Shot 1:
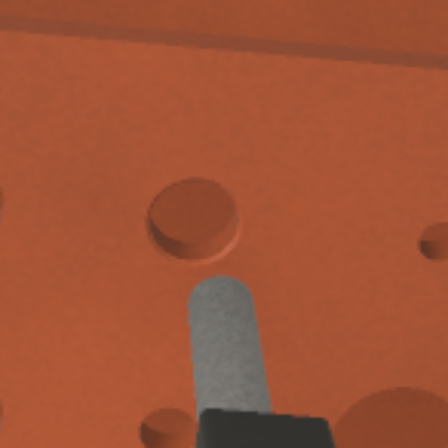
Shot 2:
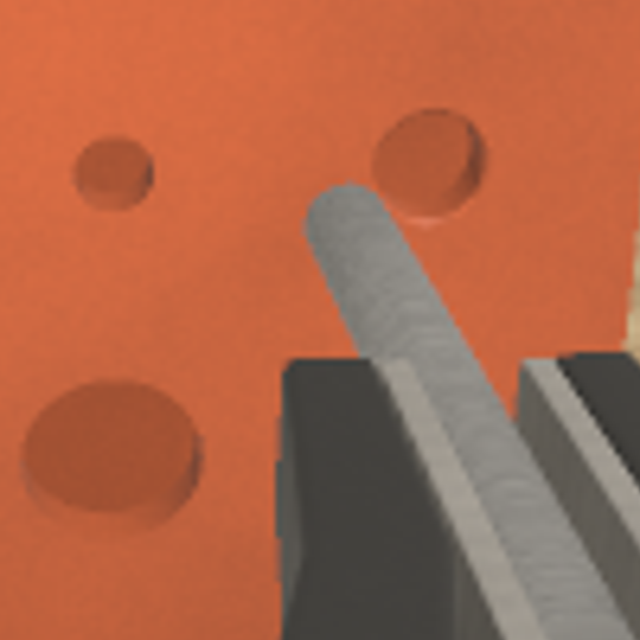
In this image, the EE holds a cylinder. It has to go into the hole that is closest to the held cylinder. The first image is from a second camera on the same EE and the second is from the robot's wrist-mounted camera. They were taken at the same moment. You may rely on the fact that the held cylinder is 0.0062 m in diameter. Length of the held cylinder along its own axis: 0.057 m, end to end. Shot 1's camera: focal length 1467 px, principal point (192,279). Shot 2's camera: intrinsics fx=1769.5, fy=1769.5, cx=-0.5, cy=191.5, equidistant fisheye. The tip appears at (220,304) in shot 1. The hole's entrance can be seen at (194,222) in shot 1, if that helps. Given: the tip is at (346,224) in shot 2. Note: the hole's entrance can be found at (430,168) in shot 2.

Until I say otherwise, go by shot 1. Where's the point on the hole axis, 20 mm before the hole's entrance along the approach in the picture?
(208,327)
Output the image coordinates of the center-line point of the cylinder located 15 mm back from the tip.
(231,389)
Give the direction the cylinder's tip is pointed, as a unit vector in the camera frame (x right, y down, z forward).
[-0.04, -0.47, 0.88]
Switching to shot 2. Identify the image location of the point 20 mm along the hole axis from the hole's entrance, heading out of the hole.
(503,271)
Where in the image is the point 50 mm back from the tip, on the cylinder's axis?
(533,592)
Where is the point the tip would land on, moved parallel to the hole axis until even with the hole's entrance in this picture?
(338,209)
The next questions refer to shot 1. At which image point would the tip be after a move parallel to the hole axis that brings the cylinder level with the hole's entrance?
(218,289)
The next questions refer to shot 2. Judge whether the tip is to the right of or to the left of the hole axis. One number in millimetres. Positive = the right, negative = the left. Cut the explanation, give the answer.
-6.8
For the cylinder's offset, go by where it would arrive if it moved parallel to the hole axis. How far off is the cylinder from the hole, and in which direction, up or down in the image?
3.2 mm down
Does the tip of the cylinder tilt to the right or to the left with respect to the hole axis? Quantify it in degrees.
Right, 0.5 degrees
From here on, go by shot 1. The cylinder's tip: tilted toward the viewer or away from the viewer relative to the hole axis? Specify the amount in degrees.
Toward, 0.3 degrees
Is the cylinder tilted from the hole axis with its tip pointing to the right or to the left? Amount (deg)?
Right, 0.8 degrees
